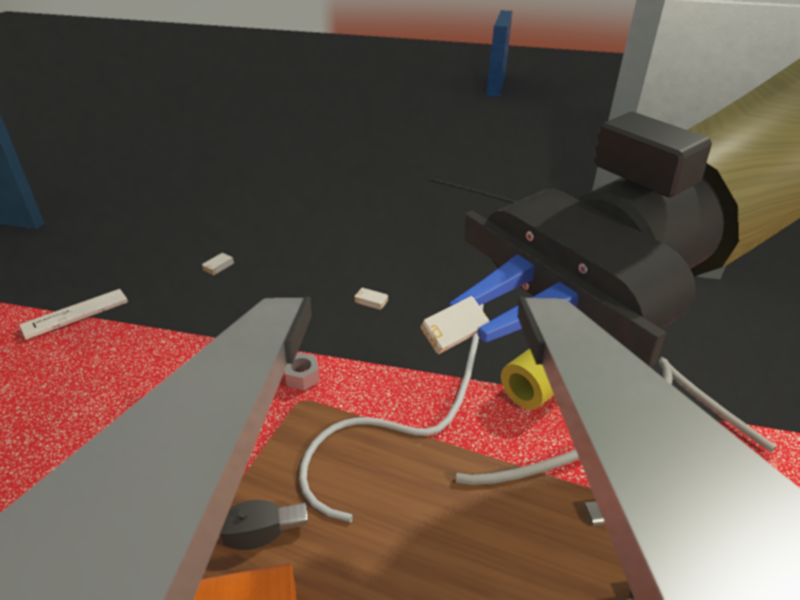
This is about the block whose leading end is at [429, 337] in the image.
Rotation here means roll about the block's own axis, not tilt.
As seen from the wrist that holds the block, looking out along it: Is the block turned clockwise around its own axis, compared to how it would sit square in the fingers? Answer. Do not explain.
No

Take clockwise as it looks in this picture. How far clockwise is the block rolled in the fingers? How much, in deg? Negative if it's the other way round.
29
